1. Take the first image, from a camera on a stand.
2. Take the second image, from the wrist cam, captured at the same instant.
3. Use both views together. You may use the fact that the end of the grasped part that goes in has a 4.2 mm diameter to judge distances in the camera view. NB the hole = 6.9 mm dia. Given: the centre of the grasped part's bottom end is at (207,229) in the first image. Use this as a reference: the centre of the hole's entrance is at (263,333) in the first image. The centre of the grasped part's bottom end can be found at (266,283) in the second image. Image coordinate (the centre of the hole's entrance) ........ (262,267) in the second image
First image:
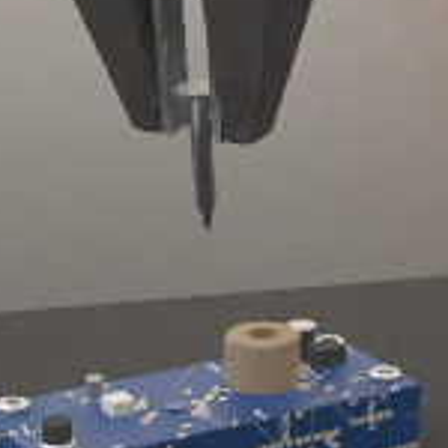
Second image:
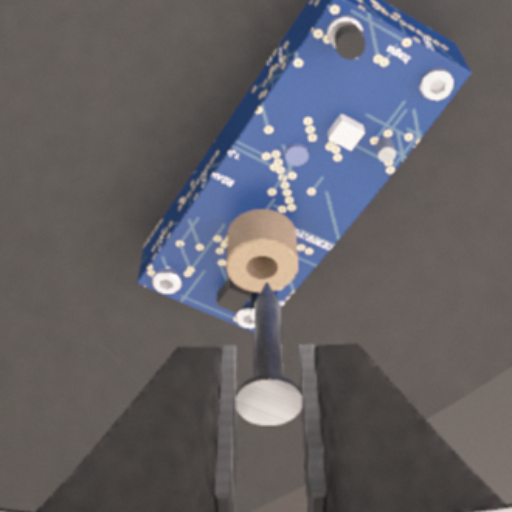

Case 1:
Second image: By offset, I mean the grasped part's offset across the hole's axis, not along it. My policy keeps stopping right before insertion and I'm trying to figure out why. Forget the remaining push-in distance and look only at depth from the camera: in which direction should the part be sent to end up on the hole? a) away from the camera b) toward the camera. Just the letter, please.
a
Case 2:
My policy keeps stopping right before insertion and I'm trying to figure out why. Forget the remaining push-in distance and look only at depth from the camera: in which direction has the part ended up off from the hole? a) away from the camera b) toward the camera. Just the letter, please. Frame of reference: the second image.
b
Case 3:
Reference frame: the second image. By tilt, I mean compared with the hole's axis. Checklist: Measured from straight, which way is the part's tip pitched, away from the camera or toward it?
The tip is pitched 7° away from the camera.
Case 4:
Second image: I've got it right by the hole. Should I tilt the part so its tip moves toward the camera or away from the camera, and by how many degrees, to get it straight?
Tip toward the camera, 7°
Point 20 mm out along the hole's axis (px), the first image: (263,242)
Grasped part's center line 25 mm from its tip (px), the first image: (199,108)
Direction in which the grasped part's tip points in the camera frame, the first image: [0.03, 0.93, 0.38]
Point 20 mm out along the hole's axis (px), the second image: (262,334)
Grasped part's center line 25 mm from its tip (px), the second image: (268,383)
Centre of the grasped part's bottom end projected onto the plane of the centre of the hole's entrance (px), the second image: (265,188)
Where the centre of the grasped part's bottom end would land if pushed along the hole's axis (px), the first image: (207,363)
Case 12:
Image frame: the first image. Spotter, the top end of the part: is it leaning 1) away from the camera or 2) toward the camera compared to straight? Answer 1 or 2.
2
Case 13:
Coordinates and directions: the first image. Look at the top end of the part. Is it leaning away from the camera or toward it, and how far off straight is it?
Toward the camera, 6 degrees
